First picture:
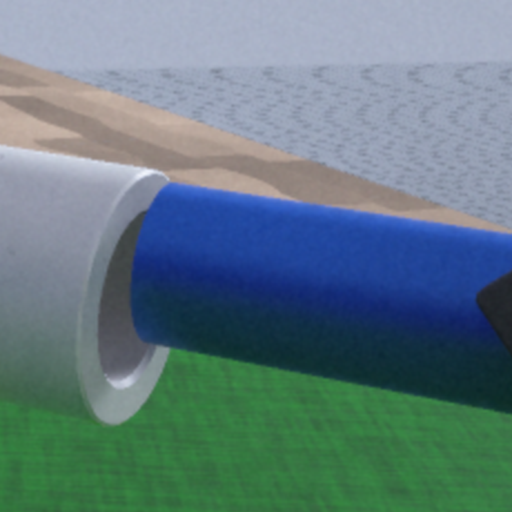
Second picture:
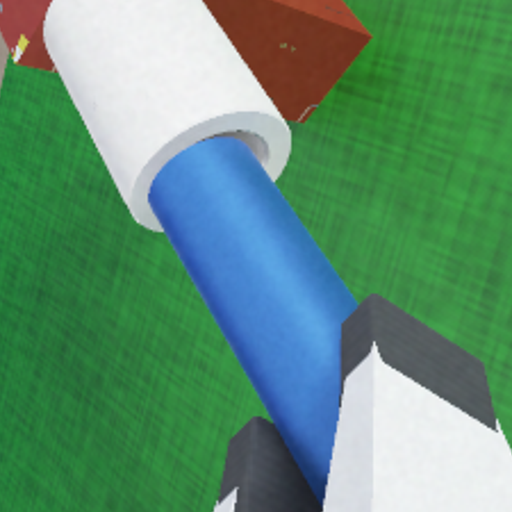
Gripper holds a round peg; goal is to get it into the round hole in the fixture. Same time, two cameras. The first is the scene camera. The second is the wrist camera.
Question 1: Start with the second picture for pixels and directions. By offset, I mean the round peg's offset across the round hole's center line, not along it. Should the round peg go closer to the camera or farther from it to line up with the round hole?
Farther
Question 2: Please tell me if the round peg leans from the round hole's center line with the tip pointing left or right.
Left
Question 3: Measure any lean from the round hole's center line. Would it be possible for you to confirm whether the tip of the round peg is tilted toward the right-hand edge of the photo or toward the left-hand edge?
It is tilted toward the left-hand edge.
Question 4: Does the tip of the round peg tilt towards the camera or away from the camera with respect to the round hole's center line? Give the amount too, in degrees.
Away, 1 degree
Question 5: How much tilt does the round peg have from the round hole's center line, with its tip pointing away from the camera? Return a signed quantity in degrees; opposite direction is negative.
1
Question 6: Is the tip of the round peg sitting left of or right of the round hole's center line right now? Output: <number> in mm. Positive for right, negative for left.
-2
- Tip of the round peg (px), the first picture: (161, 263)
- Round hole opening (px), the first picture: (136, 299)
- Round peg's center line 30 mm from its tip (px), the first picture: (411, 306)
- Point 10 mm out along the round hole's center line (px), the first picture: (214, 314)
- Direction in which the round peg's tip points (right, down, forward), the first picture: [-0.89, -0.15, 0.44]
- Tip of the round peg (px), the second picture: (202, 180)
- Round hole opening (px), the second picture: (214, 175)
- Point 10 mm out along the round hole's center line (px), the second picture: (239, 216)
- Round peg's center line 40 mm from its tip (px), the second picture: (321, 368)
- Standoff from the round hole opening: 3 mm
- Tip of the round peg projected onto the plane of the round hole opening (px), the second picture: (196, 169)
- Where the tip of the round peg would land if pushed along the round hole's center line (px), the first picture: (142, 259)
